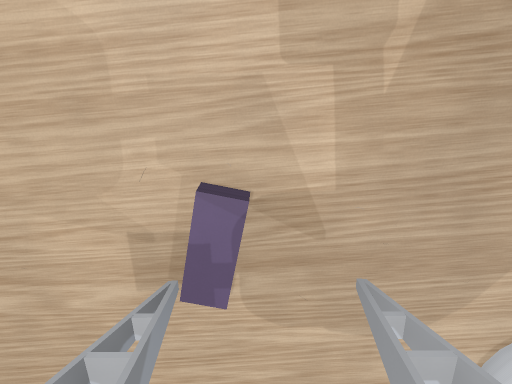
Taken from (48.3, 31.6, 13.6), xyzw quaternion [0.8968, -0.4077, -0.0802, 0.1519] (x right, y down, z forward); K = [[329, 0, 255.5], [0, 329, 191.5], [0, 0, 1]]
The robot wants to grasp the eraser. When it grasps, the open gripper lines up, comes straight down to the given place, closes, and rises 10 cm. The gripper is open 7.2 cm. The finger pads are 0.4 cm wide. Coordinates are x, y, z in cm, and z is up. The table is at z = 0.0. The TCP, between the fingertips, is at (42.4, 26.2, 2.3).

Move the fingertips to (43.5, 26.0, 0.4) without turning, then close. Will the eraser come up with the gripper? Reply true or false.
false

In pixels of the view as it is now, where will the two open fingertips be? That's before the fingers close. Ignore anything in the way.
(207, 247) and (367, 245)

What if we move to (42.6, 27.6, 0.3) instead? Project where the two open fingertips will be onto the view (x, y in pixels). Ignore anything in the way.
(168, 238) and (327, 236)

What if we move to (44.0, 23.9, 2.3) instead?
(246, 292) and (424, 290)
